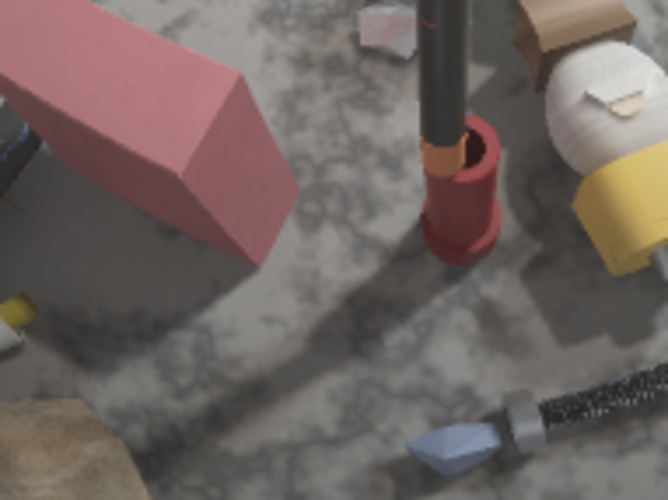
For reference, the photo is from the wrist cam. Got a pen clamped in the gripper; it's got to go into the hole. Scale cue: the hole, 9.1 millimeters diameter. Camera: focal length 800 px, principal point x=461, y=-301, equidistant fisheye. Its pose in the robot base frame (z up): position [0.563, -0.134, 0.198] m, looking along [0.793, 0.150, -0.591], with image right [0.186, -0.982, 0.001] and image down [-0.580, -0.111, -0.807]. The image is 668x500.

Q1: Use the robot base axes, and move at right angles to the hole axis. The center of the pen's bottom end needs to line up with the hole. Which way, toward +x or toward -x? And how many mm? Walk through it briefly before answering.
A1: Move to the right ≈ 3.2 mm, along [0.22, -0.98, 0.00]
Move further from the camera ≈ 2.9 mm, along [0.98, 0.22, 0.00]
x: 3.2 × 0.22 + 2.9 × 0.98 = 3.5 mm
Answer: 3.5 mm +x
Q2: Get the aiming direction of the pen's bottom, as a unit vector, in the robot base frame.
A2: [-0.15, -0.01, -0.99]
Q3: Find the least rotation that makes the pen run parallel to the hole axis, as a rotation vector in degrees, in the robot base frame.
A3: [1, -9, 0]
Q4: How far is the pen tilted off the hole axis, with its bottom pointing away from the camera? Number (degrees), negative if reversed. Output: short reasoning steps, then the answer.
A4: If it were straight, the pen would be seen about 21° from end-on
It's seen about 29° from end-on
Its back end leans 29 - 21 = 8° further from the camera, so its bottom points nearer to the camera
Answer: -8
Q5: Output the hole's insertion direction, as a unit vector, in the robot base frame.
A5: [0.00, 0.00, -1.00]
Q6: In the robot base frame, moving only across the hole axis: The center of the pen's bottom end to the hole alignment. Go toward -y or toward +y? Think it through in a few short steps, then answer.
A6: Move to the right ≈ 3.2 mm, along [0.22, -0.98, 0.00]
Move further from the camera ≈ 2.9 mm, along [0.98, 0.22, 0.00]
y: 3.2 × -0.98 + 2.9 × 0.22 = -2.5 mm
Answer: -y
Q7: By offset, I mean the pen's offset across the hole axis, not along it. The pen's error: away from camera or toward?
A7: Toward the camera.
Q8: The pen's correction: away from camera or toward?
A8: Away from the camera.
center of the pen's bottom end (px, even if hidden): x=442, y=160
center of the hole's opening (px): x=460, y=147
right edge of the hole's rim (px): x=486, y=147
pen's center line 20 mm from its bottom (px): x=443, y=101
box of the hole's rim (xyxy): [435, 125, 486, 170]
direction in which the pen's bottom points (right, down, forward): [-0.02, 0.89, 0.46]
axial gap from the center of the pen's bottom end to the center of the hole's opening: 0.9 mm
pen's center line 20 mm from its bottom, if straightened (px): x=440, y=117
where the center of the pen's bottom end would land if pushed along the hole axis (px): x=443, y=162
